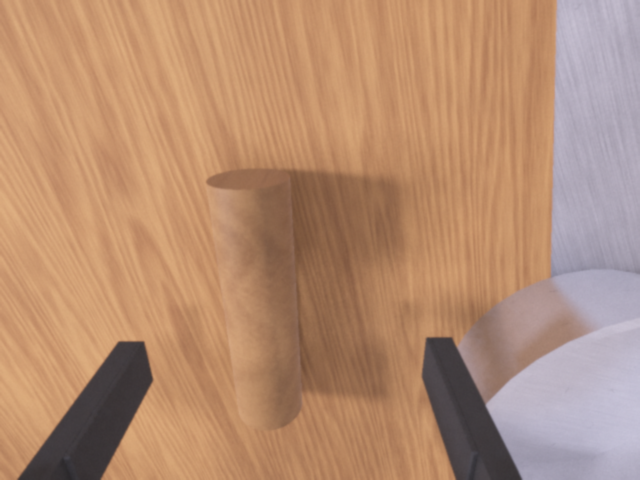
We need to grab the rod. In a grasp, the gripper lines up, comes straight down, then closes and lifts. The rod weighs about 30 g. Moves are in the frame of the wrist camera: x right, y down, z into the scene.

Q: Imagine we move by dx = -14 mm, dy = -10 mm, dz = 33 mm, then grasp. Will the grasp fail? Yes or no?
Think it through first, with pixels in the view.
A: Open fingertips: [151, 304] and [360, 302]
Their height above the table: 14 mm
Way in: clear.
The fingers overlap it by 12 mm from their tips.
Width at the pads: 25 mm
Once gripped, the pads press on it about 5° from head-on.
Weight: about 30 g
Center of mass: [261, 306], 2 mm horizontally from the middle of where it's gripped
The pads can hold that.
Answer: No

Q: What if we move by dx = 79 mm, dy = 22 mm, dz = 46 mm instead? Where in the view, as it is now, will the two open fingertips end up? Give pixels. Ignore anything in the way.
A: [402, 379] and [594, 377]

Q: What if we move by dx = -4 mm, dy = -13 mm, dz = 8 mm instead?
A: [149, 308] and [403, 305]
